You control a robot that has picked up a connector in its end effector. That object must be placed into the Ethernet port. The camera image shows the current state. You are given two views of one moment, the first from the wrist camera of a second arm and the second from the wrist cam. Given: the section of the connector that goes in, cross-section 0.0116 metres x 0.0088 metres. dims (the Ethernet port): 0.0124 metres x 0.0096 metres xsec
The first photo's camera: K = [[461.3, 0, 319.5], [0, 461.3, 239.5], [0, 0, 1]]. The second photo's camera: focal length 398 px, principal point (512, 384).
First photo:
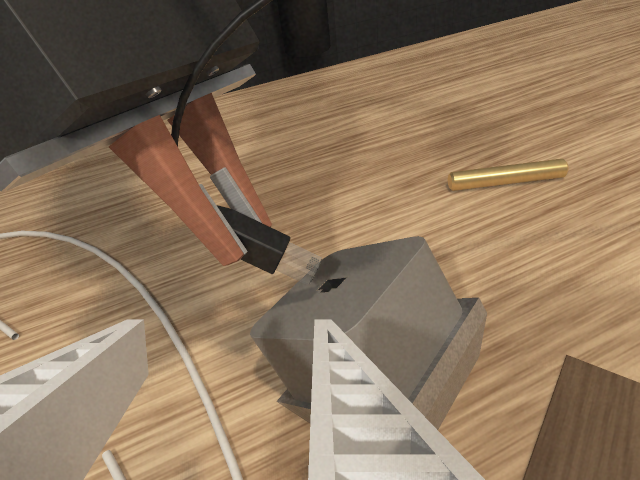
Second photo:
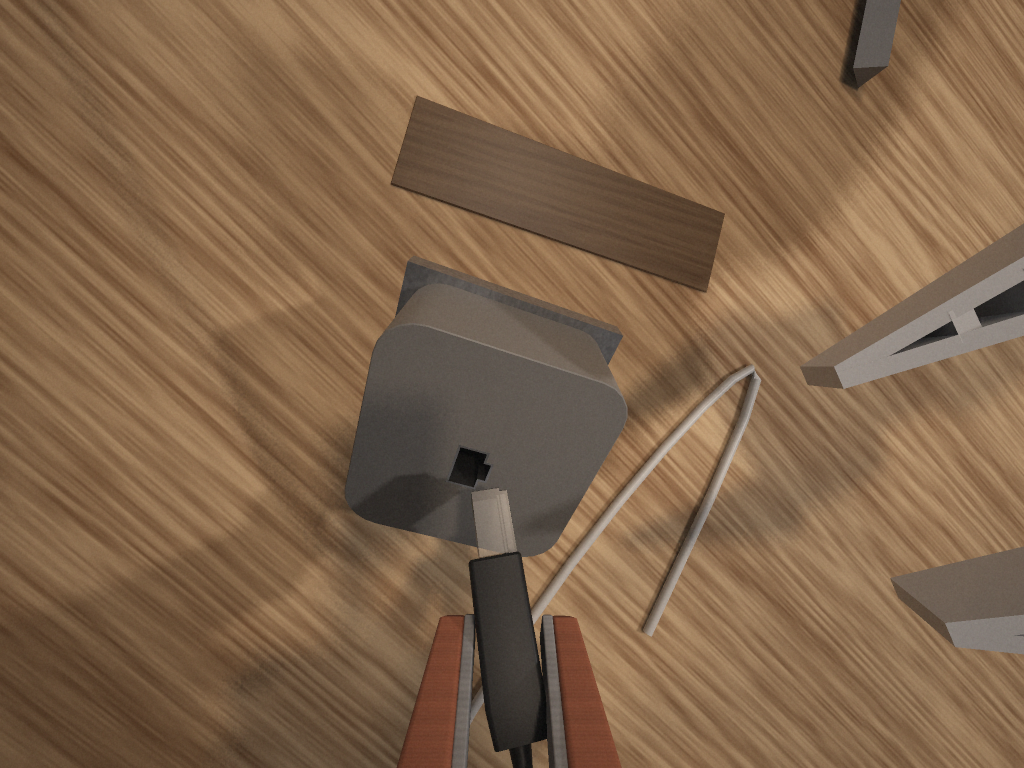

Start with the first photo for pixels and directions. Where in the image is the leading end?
(315, 271)
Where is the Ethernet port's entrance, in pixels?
(332, 283)
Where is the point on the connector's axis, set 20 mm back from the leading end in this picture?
(271, 250)
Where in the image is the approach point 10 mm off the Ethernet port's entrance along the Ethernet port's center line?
(320, 264)
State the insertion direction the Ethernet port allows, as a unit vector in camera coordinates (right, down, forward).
[0.50, 0.83, 0.26]
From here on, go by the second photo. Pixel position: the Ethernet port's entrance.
(467, 467)
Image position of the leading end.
(484, 494)
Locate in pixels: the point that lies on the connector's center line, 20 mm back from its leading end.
(496, 582)
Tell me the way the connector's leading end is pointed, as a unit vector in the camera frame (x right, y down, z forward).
[-0.17, -0.87, 0.47]
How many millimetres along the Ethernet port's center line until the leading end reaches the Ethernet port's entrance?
10.0 mm
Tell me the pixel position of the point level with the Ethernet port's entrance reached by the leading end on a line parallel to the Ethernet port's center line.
(486, 468)
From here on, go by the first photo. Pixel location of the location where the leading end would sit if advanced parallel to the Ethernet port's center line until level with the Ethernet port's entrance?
(327, 291)
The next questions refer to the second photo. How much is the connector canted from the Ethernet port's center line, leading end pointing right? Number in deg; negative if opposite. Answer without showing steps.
-14
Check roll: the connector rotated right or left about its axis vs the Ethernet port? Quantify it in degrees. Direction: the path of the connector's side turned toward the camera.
17° left
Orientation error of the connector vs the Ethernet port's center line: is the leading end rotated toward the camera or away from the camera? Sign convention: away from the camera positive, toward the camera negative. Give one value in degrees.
-32
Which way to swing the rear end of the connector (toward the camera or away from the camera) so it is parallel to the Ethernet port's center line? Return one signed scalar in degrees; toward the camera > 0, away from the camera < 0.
+32
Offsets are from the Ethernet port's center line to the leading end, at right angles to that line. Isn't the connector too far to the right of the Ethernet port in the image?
Yes
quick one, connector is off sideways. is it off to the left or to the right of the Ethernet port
to the right
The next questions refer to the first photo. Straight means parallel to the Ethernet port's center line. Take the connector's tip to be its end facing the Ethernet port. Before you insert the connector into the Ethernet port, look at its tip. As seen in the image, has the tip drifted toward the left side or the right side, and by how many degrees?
The right side, 33 degrees
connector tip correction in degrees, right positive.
-33
